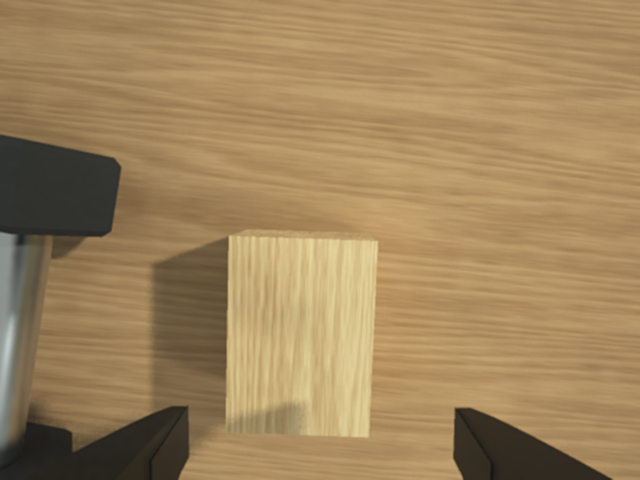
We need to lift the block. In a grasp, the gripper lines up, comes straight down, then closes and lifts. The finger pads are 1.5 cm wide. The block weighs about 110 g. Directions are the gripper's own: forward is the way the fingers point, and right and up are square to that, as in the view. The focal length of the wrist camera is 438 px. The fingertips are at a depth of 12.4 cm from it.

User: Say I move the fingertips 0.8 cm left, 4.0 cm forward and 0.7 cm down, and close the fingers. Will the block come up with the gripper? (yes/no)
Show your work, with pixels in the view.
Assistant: Open fingertips: [200, 394] and [400, 396]
Their height above the table: 4.6 cm
Way in: clear.
Between the pads: nothing. They close 0.4 cm short of it.
Answer: no
